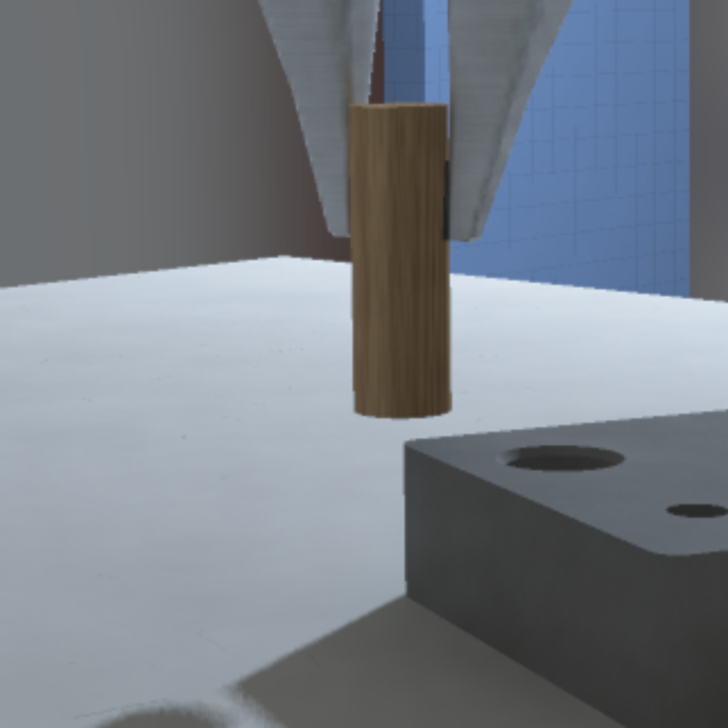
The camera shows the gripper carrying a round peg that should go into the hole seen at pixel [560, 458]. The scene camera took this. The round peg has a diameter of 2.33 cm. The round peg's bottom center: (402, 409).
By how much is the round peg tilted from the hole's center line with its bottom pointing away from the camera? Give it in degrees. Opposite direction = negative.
0

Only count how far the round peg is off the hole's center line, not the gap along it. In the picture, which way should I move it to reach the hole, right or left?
right

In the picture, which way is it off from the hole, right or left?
left

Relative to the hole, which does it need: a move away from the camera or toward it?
toward

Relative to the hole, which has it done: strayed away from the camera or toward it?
away

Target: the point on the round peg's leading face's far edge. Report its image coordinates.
(404, 401)

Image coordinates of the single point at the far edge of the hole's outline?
(558, 447)

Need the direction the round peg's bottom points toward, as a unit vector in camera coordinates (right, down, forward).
[0.02, 0.99, 0.11]

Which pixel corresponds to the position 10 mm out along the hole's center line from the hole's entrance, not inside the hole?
(560, 415)

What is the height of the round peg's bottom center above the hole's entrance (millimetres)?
9

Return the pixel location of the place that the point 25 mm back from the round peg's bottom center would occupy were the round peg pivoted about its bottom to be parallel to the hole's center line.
(401, 305)

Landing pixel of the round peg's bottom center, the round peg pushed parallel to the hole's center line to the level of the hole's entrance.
(403, 447)
